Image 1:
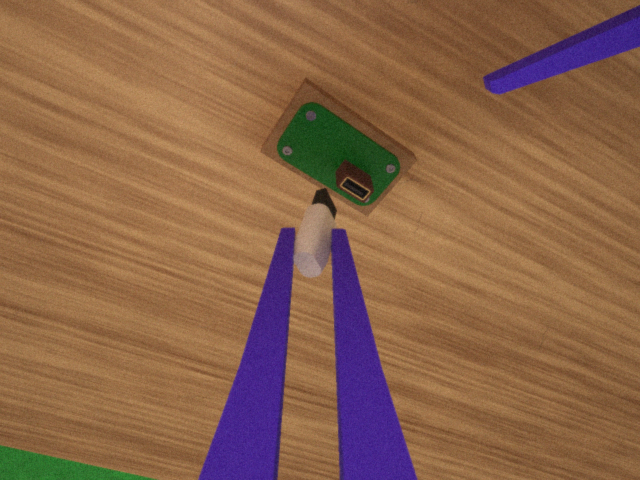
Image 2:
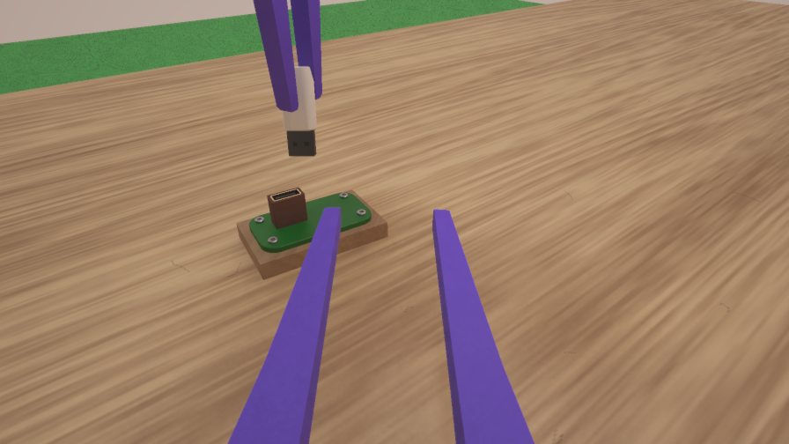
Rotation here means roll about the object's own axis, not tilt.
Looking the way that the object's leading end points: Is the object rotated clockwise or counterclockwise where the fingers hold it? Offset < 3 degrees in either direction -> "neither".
Counterclockwise

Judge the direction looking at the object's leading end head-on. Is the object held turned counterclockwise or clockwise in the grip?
Clockwise

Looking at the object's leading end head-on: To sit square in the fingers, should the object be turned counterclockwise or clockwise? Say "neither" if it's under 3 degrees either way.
Counterclockwise

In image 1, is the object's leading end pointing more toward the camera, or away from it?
Away
